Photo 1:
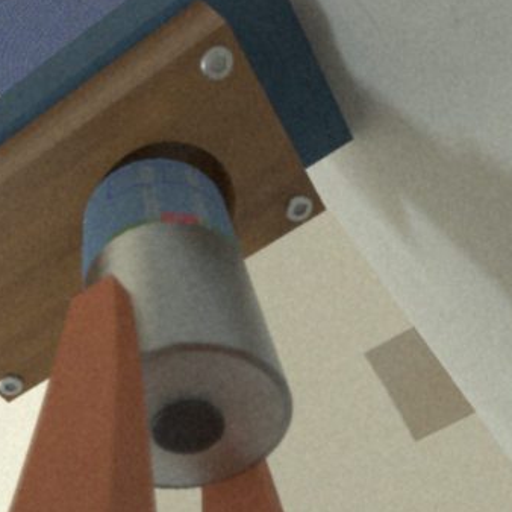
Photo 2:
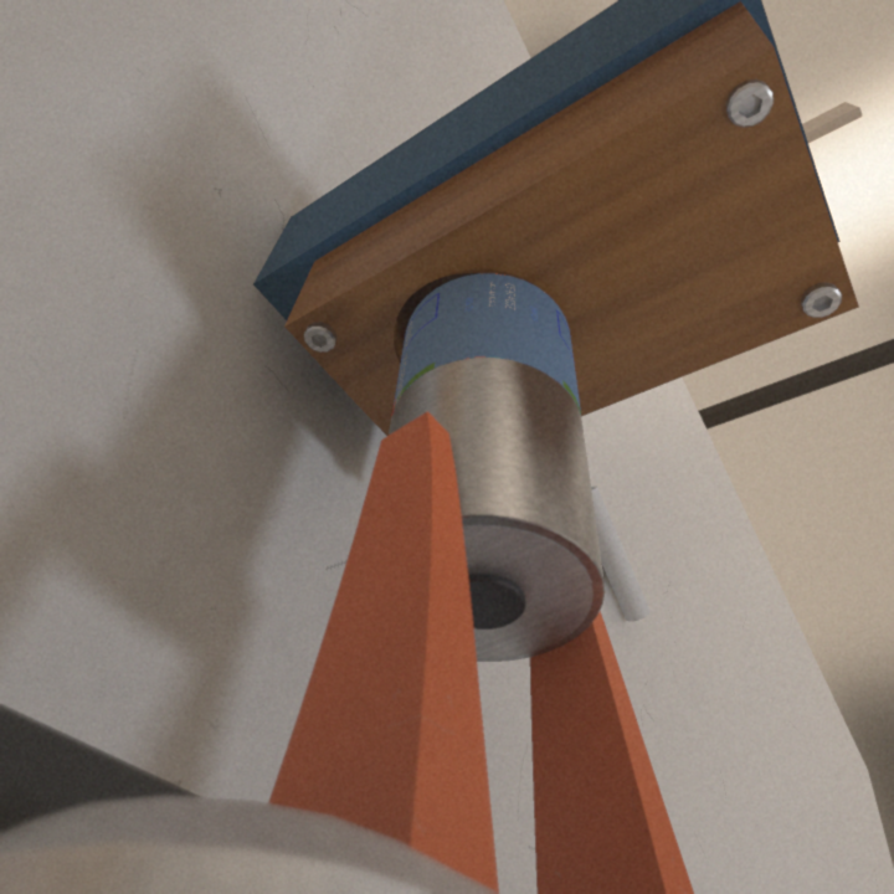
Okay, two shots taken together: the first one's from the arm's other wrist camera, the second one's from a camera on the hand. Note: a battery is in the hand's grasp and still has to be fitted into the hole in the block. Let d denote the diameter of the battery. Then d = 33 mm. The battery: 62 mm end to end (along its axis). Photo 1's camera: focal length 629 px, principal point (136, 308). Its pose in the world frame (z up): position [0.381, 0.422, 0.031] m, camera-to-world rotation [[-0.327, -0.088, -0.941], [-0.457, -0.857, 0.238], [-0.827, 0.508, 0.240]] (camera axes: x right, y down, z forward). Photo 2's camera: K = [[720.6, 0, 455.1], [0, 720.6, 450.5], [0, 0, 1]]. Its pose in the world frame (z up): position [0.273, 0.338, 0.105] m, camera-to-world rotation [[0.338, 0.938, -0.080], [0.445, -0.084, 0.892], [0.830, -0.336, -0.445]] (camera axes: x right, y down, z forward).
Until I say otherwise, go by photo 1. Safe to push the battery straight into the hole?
Not yet. Tilt the battery's rear end 4° to the right, pivoting on its leading end. Move the battery 3.3 mm to the right and 1.1 mm toward the viewer. Then slide it straight in.
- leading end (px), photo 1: (155, 225)
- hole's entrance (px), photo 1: (165, 211)
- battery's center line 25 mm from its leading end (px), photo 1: (165, 288)
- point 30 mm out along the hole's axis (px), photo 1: (188, 280)
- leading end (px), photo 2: (487, 347)
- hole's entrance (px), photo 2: (474, 345)
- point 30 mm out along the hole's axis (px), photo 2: (460, 447)
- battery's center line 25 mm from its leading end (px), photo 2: (486, 428)
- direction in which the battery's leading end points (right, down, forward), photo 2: [0.04, -0.67, 0.74]
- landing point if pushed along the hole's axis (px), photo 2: (488, 338)
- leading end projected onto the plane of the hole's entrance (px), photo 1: (153, 219)
